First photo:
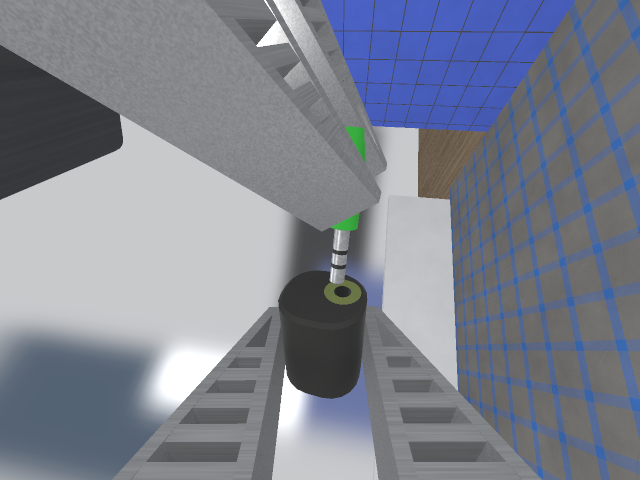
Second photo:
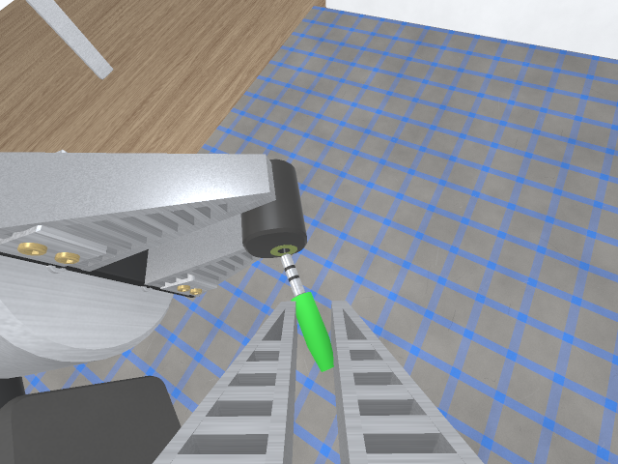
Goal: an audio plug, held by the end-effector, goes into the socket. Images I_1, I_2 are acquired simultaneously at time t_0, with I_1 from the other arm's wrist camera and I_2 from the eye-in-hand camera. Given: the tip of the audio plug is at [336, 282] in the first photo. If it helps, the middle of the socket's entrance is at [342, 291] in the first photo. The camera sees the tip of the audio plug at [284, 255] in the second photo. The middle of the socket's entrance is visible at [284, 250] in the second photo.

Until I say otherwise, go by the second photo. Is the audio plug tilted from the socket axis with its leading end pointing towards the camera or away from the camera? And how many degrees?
1° towards
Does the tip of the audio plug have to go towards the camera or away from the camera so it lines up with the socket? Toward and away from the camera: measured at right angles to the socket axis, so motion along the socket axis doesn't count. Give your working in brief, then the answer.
The second photo: leading end at [284, 255], socket at [284, 250]
The first photo: leading end at [336, 282], socket at [342, 291]
Let g be the gap along the axis, d the offset away from the second photo's camera, and s the offset to the right in the second photo
s ≈ 0.1 mm
In the second photo it looks 1.6 mm out along the axis: 0.93 g + 0.38 d = 1.6
In the first photo it looks -1.5 mm across the axis (right is positive): 0.97 d + 0.24 s = -1.5
Solving: g = 2.4 mm, d = -1.6 mm
Answer: away
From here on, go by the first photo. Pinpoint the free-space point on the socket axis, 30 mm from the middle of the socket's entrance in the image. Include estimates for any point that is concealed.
[346, 168]
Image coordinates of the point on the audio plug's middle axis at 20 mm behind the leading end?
[345, 199]
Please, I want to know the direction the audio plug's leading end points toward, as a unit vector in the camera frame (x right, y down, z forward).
[-0.08, 0.95, 0.30]
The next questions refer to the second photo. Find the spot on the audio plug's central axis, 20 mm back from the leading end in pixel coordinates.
[308, 315]
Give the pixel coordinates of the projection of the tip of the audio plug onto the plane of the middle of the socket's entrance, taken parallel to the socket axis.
[284, 248]
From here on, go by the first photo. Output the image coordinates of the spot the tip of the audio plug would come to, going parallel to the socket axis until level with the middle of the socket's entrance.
[336, 289]
